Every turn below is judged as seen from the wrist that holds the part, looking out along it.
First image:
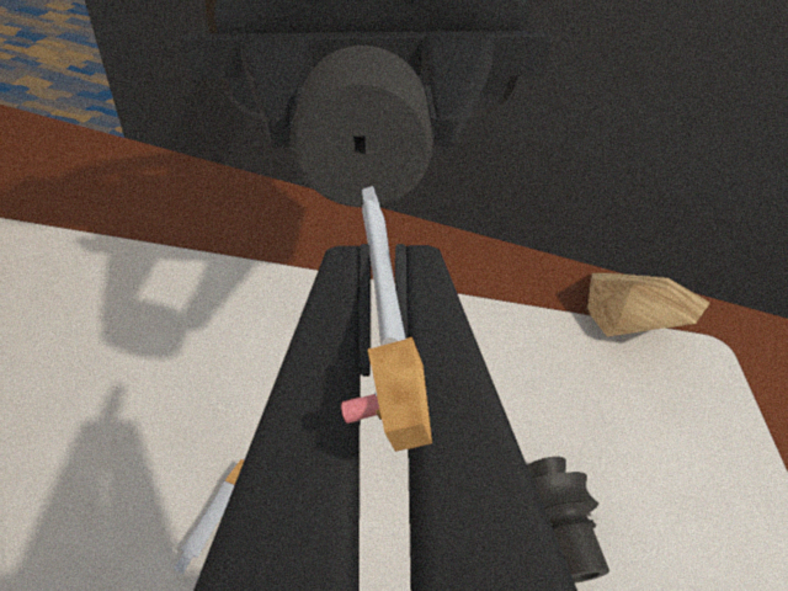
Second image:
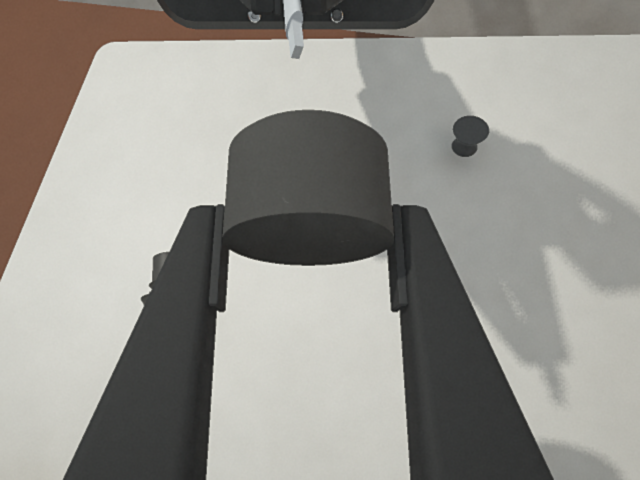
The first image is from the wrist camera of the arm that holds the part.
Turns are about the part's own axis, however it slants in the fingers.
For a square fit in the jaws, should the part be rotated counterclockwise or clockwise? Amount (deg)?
Clockwise, 16°
